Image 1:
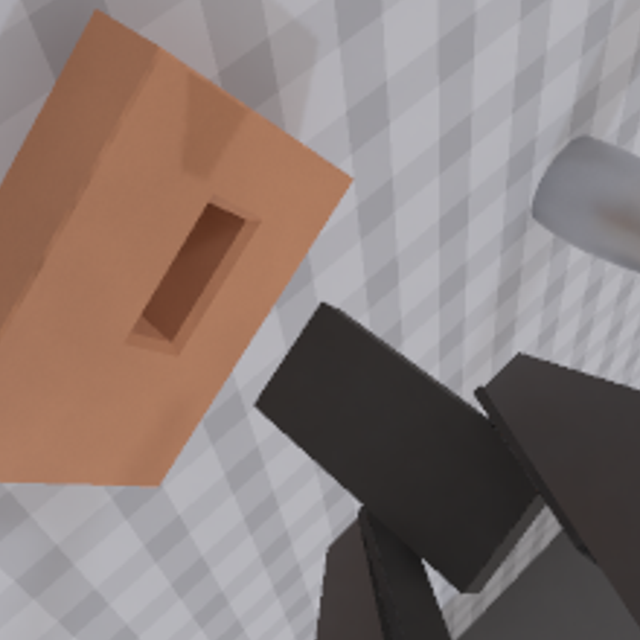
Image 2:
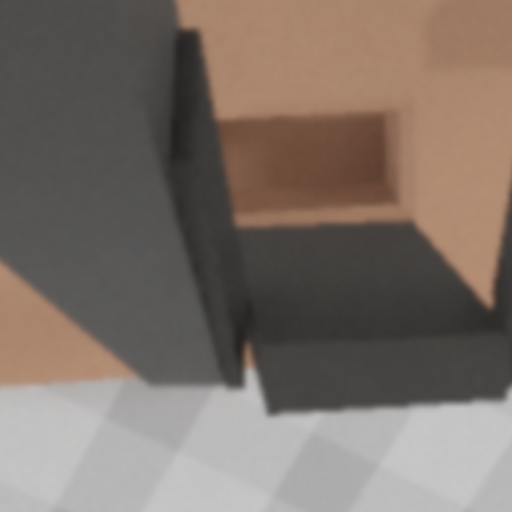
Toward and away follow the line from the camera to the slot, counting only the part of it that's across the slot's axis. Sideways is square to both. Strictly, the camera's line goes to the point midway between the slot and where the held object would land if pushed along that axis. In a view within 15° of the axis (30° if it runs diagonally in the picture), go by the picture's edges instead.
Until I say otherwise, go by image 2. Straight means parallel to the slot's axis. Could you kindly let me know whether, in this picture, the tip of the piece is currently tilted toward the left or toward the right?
The tip is tilted toward the left.

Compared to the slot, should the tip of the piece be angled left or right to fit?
Right.

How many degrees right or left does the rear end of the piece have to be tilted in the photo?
2° left.

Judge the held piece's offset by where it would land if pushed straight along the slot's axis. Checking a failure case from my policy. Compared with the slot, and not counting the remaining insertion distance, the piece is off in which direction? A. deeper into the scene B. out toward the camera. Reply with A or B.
A

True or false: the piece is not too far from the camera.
False

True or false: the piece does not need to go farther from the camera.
True

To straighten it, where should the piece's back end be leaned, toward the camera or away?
It should be leaned away from the camera.

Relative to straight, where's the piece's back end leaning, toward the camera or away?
It's leaning toward the camera.

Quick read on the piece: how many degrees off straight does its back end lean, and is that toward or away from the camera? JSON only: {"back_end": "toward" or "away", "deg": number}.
{"back_end": "toward", "deg": 3}
